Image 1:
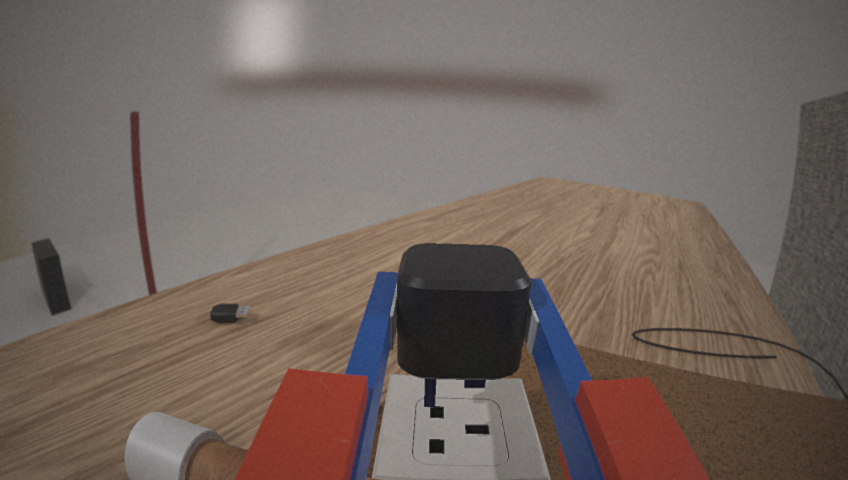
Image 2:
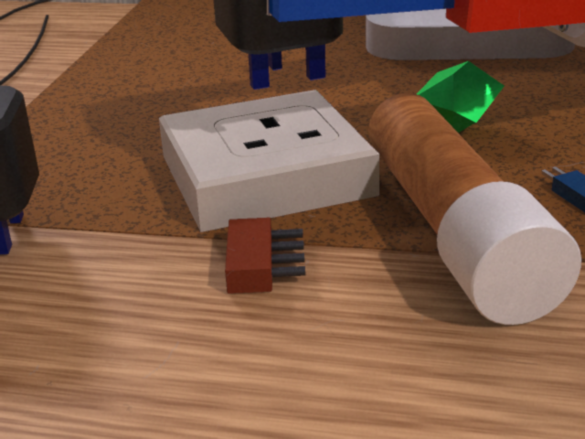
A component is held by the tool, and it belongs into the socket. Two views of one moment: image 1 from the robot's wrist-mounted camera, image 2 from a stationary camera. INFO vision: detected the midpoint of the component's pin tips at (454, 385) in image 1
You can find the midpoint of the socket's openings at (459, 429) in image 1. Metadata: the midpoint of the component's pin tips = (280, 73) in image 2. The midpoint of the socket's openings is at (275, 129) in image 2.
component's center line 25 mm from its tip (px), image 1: (458, 329)
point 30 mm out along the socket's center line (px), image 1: (466, 372)
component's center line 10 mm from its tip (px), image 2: (279, 48)
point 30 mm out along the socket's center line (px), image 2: (271, 57)
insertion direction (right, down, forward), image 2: [0.04, 0.86, 0.50]
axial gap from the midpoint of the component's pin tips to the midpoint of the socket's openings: 25 mm
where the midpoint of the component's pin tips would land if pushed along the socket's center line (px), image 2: (283, 132)
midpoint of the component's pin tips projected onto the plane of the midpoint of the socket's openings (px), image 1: (450, 431)
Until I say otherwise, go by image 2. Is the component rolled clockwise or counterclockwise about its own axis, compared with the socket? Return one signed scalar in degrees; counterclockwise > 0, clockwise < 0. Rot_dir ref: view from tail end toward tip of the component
0.0
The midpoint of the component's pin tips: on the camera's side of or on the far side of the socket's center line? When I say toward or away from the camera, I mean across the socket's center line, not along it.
camera's side
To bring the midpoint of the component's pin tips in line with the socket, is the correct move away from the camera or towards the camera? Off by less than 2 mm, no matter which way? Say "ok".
away
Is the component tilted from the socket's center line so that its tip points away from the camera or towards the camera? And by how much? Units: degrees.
away, 1.0°
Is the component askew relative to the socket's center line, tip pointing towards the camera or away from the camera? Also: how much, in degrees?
away, 1.0°
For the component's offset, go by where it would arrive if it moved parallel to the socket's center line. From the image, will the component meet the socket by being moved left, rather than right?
Yes
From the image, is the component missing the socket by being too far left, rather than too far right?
No
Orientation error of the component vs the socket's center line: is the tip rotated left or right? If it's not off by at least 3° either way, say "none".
none
